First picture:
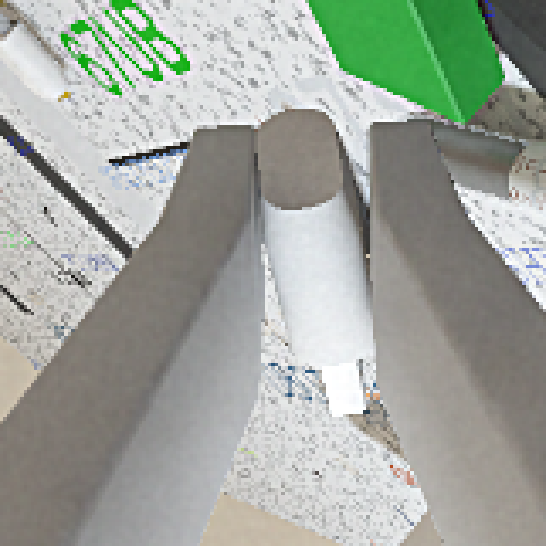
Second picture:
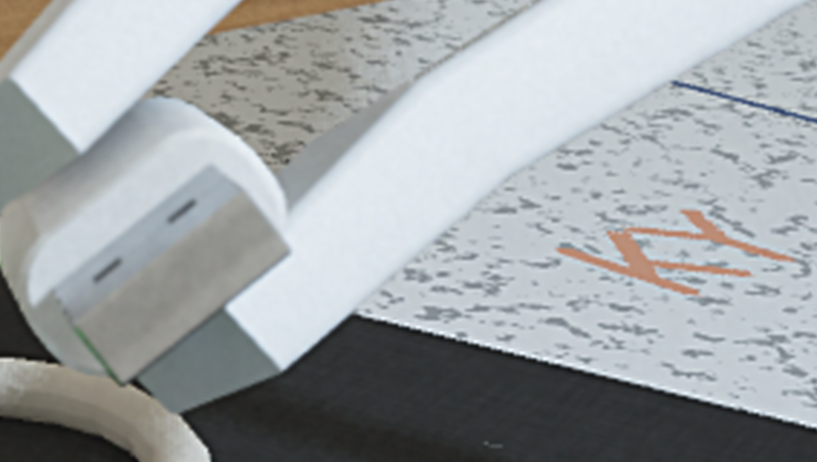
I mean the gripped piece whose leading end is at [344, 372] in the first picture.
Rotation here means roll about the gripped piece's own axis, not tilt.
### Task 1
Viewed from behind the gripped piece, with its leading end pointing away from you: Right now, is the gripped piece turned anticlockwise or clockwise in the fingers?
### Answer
Anticlockwise
